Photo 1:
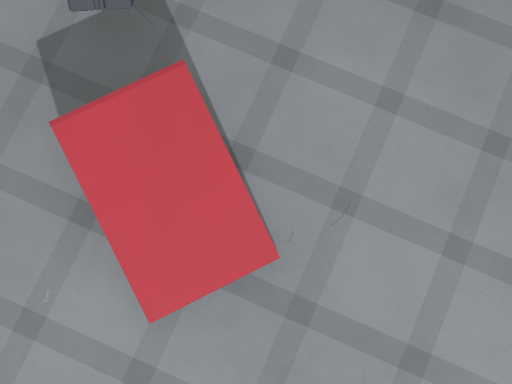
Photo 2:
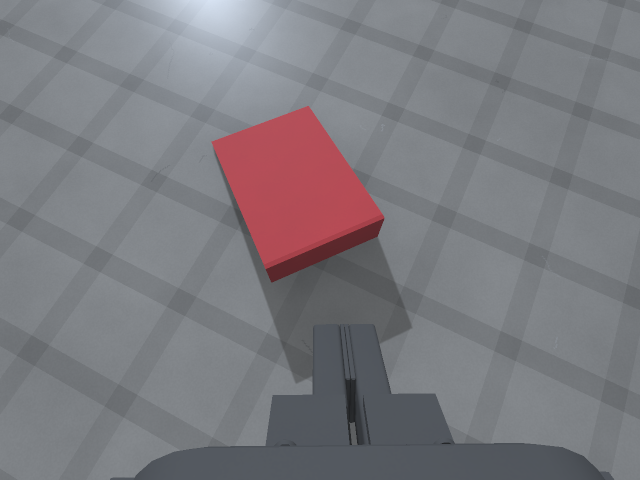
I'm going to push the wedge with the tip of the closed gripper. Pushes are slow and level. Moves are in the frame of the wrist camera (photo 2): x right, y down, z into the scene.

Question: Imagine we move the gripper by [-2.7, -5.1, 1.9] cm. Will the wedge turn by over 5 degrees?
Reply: Yes

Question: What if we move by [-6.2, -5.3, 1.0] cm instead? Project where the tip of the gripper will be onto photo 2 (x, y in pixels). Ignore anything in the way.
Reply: [190, 205]

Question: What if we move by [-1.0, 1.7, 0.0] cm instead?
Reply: [316, 388]

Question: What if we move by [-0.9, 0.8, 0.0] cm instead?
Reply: [319, 363]

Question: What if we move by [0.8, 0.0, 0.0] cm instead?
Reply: [365, 342]

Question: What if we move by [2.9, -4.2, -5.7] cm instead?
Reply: [478, 230]
